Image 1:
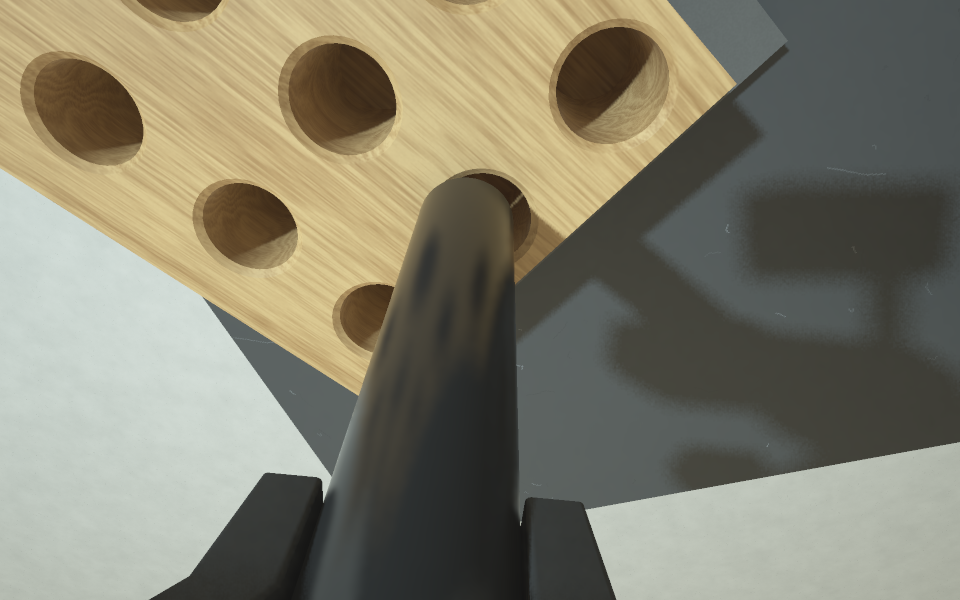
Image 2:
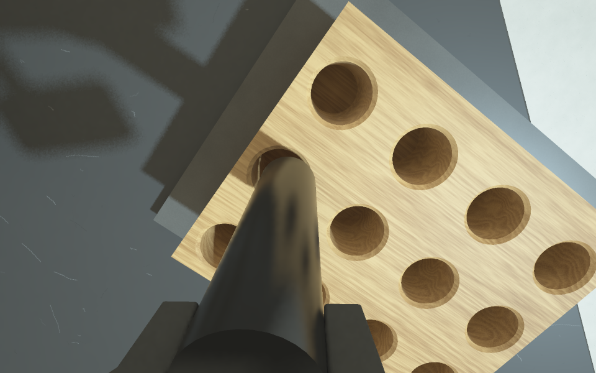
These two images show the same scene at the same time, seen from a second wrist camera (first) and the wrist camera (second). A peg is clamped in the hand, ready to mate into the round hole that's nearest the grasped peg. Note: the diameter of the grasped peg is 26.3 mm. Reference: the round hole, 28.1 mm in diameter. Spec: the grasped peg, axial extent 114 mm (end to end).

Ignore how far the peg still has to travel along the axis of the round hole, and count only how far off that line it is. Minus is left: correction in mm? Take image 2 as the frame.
-4.7 mm
